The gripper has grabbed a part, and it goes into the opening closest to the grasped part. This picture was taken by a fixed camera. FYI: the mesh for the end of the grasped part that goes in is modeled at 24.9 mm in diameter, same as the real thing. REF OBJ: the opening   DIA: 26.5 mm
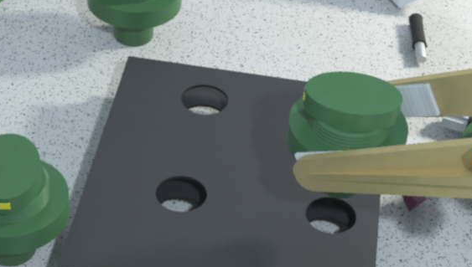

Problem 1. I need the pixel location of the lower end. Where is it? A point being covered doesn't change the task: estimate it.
(339, 181)
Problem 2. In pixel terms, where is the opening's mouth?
(331, 214)
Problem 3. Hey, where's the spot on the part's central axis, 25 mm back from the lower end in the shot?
(345, 144)
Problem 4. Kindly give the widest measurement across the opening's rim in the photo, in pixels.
51
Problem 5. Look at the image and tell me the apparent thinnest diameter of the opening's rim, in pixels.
36
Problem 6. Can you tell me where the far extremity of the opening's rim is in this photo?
(334, 197)
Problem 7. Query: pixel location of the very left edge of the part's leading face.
(316, 177)
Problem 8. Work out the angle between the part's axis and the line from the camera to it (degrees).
47
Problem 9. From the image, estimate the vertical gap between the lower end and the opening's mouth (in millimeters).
25.6
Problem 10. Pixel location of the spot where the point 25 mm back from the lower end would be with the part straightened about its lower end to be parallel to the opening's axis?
(345, 144)
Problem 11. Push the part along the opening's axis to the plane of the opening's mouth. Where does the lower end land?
(333, 218)
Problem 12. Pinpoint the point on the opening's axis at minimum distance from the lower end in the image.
(337, 178)
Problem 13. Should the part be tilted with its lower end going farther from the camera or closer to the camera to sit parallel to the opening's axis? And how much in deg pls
1° closer
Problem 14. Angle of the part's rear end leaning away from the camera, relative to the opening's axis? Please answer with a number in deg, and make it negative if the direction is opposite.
-1
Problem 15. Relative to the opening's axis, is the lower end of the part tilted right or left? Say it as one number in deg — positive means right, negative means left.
0
